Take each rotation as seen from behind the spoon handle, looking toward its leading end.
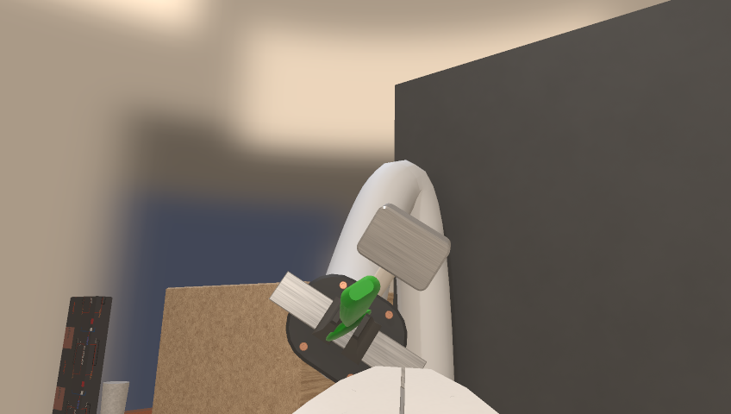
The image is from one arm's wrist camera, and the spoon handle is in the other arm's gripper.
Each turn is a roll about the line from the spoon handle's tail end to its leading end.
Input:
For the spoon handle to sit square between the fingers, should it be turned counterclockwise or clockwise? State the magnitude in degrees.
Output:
clockwise, 25 degrees
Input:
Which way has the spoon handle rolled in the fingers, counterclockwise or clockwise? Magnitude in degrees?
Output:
counterclockwise, 25 degrees
